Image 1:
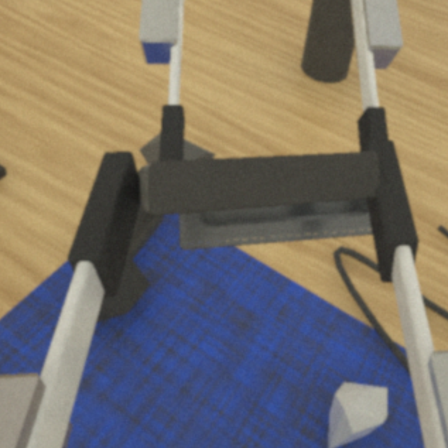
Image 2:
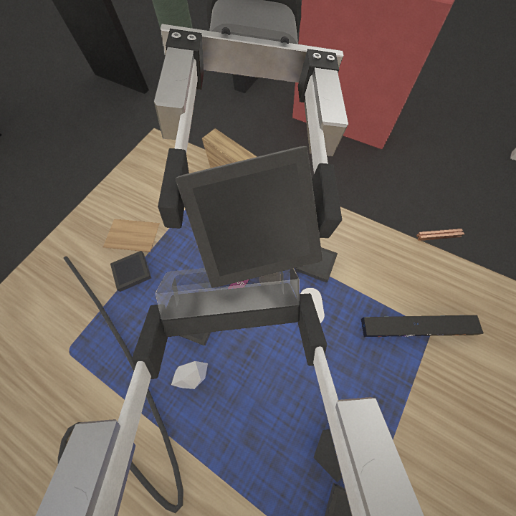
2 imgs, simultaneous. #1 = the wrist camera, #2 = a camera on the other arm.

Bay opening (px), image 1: (286, 201)
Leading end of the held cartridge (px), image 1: (228, 180)
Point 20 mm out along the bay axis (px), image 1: (297, 205)
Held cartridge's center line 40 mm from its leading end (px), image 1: (262, 180)
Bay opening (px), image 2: (228, 275)
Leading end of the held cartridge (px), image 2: (266, 270)
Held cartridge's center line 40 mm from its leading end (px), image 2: (245, 183)
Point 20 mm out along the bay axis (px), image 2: (223, 236)
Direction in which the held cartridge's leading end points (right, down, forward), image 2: [0.22, 0.90, 0.39]
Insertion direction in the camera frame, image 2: [0.06, 0.93, 0.37]
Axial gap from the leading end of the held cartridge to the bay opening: 4.1 mm
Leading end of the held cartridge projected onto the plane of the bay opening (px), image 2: (266, 278)
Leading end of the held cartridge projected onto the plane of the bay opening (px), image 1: (228, 179)
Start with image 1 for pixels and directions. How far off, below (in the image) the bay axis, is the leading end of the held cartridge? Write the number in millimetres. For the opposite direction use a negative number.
-6.6
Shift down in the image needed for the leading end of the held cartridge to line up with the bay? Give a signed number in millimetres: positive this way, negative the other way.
6.6
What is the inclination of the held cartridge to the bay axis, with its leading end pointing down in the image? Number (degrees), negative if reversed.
1
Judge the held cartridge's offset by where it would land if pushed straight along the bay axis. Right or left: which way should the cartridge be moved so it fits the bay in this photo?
right
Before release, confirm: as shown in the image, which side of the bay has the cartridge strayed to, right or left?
Left
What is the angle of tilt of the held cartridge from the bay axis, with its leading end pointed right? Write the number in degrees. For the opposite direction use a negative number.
-9
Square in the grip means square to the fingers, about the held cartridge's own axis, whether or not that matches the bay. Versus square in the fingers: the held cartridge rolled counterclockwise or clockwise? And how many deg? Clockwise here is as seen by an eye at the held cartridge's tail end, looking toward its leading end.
Counterclockwise, 1 degree
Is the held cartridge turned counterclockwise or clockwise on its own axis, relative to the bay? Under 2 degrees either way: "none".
none
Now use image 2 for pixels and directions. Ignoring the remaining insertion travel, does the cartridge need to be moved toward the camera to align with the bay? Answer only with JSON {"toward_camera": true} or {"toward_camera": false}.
{"toward_camera": false}
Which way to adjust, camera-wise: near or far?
Far.
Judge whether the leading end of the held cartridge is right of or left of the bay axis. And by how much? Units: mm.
Right, 18.0 mm
